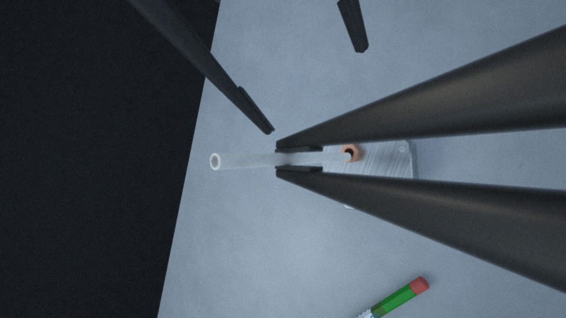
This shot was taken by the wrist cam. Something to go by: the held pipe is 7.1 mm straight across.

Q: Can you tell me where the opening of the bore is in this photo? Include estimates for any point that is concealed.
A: x=348, y=153

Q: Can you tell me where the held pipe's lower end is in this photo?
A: x=347, y=156

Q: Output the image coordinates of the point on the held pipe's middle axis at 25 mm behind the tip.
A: x=334, y=157

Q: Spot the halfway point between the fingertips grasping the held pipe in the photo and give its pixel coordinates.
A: x=280, y=159

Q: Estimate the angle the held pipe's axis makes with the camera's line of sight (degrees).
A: 23

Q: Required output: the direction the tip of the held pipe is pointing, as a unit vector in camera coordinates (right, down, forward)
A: [0.62, -0.02, 0.78]

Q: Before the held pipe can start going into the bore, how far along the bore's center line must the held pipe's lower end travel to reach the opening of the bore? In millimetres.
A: 3.0 mm

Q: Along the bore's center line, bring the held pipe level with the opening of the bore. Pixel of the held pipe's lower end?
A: x=348, y=156

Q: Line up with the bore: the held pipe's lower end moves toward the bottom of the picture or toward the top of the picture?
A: up

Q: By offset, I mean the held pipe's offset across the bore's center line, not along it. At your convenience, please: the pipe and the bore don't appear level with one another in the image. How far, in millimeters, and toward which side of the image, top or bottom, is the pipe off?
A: Toward the bottom, 3.3 mm

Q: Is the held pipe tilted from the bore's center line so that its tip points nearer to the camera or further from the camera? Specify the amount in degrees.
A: 1° nearer

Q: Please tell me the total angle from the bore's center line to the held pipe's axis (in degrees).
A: 2
